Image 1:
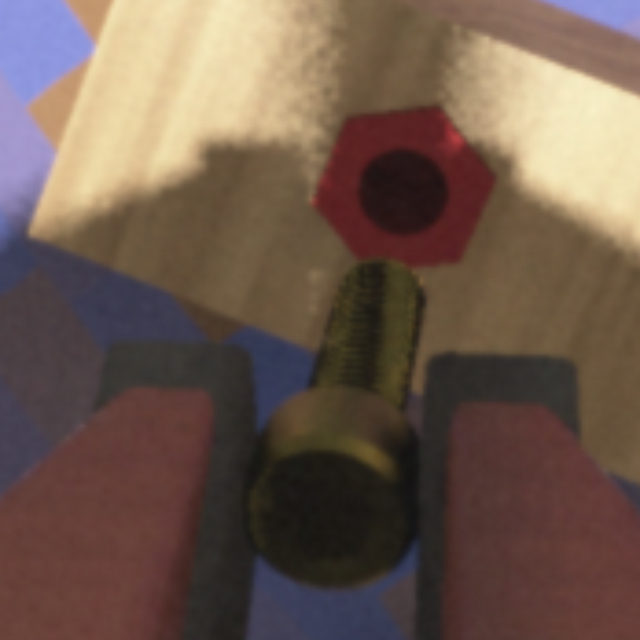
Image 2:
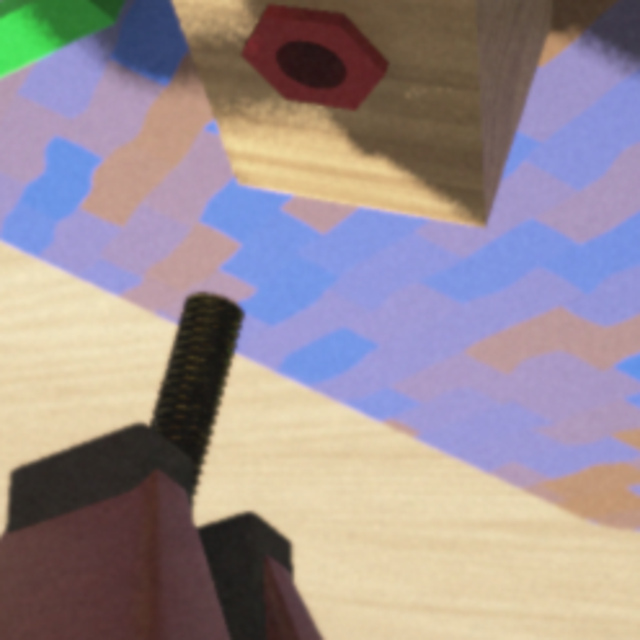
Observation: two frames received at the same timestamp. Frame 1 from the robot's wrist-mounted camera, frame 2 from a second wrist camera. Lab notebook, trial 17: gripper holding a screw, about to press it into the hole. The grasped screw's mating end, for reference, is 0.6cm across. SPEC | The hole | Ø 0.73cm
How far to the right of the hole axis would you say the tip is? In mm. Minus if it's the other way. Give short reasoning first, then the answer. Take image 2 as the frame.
Tip at [215, 306], hole at [311, 65]
Gap along the axis ≈ 27.0 mm
Pushed straight in, it lands at [306, 66]
Its miss has a component of 4.3 px left
Scale that way ≈ 10.25 px/mm
Offset = 4.3 / 10.25 = 0.4 mm
Final answer: -0.4

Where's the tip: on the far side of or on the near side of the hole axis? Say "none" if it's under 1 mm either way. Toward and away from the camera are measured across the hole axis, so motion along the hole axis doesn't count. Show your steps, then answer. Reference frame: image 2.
Image 2: tip at [215, 306], hole at [311, 65]
Image 1: tip at [381, 296], hole at [402, 192]
Let g be the gap along the axis, d the offset away from image 2's camera, and s the offset to the right in image 2
s ≈ -0.4 mm
In image 2 it looks 22.7 mm out along the axis: 0.83 g + 0.56 d = 22.7
In image 1 it looks -0.1 mm across the axis (right is positive): -0.84 d - 0.55 s = -0.1
Solving: g = 27.1 mm, d = 0.4 mm
Final answer: none

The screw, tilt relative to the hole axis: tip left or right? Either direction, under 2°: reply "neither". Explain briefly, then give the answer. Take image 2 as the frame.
Tip at [215, 306]
10 mm back along its center line: [188, 404]
If it were straight, that would be at [178, 402]
The difference has a component of 9.3 px right
At about 11.1 px/mm, that's 9.3 / 11.1 = 0.8 mm
Its back end leans asin(0.8 / 10) = 5° that way, so its tip points left
Final answer: left
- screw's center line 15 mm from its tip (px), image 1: [356, 400]
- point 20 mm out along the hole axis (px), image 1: [388, 271]
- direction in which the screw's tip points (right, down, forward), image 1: [0.17, -0.31, 0.93]
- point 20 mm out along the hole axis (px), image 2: [244, 241]
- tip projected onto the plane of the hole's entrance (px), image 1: [402, 185]
